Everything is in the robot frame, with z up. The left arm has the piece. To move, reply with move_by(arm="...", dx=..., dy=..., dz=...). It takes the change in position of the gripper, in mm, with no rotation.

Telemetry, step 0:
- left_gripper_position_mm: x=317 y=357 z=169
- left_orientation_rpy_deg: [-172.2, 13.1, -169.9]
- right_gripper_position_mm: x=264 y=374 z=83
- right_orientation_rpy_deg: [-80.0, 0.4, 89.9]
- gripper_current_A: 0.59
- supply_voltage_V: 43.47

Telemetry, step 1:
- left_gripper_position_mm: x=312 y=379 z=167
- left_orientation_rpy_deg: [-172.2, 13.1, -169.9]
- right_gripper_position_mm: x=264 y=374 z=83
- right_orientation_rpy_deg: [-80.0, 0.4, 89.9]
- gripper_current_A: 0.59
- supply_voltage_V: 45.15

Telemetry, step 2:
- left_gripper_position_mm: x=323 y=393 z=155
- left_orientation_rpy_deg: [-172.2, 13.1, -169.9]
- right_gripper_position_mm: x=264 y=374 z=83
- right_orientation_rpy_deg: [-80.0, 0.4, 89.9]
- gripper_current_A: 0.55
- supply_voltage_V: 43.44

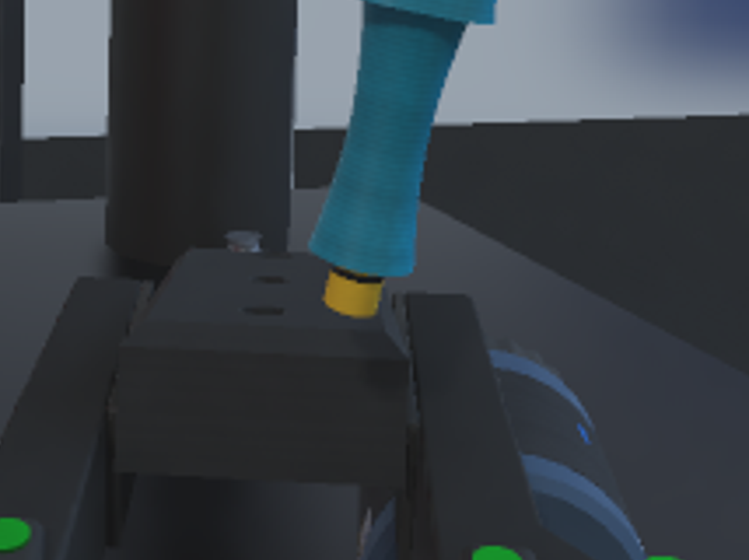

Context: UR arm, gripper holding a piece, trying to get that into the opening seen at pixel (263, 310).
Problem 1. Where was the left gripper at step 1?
x=312 y=379 z=167
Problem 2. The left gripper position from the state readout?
x=323 y=393 z=155
